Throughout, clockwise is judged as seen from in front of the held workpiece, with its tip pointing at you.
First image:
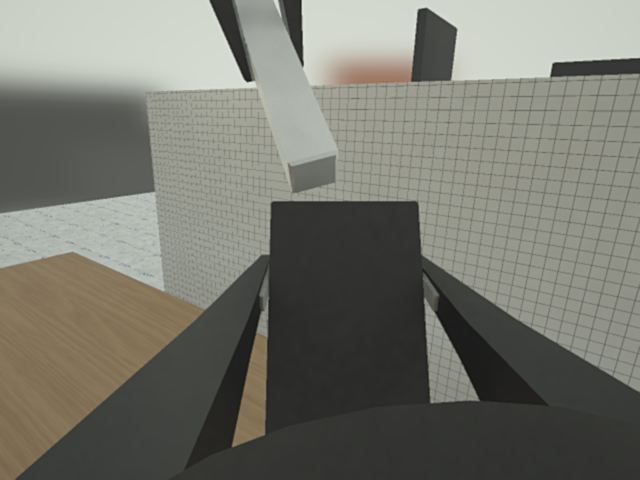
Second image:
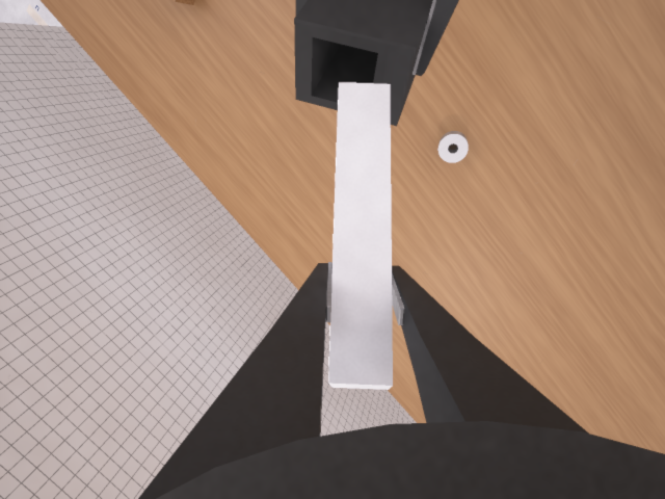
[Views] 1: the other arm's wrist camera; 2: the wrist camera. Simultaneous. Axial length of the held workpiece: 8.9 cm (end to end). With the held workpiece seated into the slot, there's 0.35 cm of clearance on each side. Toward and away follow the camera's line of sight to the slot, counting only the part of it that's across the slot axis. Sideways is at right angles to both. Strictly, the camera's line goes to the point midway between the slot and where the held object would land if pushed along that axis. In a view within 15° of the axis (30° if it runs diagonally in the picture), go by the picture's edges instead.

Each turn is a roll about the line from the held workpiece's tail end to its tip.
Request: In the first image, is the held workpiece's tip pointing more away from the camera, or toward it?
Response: Toward
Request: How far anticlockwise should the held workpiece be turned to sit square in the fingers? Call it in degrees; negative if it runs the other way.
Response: 0
